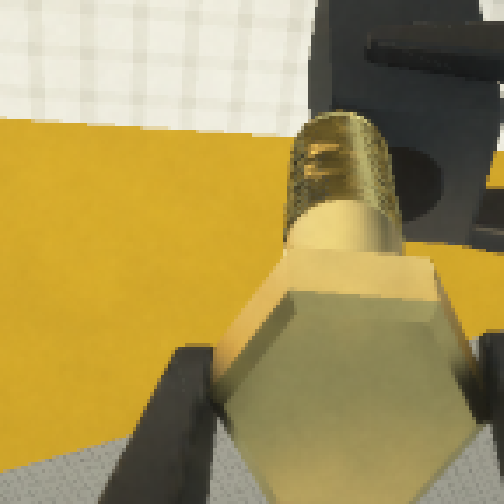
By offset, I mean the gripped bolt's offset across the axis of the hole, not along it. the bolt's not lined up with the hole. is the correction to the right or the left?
to the right
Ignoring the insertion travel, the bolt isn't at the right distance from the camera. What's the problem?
It's too close to the camera.
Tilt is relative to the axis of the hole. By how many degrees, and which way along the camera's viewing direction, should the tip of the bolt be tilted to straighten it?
17° toward the camera
